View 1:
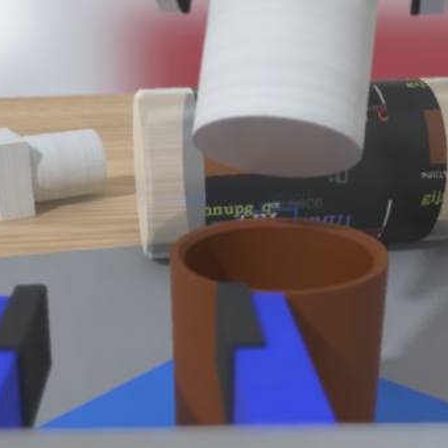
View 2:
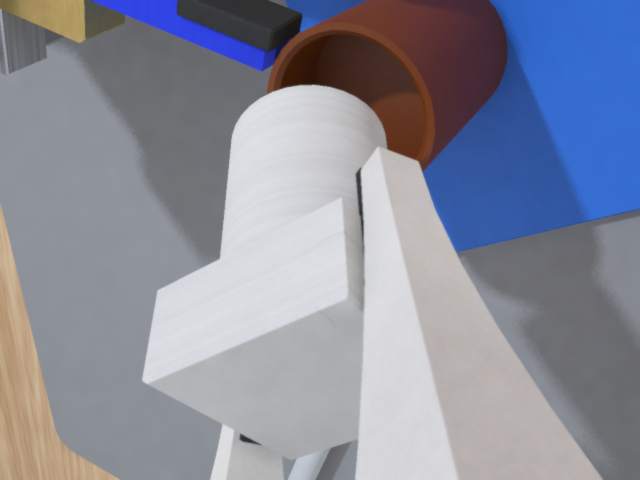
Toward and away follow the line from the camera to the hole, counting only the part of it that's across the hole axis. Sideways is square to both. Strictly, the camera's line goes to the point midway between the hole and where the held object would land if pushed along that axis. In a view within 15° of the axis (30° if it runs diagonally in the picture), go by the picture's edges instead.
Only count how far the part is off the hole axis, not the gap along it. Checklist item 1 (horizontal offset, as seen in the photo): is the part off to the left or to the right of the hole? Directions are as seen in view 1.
Left

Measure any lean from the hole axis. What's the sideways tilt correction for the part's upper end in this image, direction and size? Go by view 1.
Left, 5°

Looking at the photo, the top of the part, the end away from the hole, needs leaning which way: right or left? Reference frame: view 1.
left

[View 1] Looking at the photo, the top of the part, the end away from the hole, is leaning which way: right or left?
right

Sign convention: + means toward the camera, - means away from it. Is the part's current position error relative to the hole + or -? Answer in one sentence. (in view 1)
The error is -.

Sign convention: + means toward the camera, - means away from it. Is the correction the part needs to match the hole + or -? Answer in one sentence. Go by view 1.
The correction is +.

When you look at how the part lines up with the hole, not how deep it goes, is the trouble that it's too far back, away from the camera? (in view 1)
Yes

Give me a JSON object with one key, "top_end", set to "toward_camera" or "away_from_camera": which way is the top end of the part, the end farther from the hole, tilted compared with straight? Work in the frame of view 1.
{"top_end": "away_from_camera"}

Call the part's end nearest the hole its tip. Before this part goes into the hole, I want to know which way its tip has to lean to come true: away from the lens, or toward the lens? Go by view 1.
Away from the lens
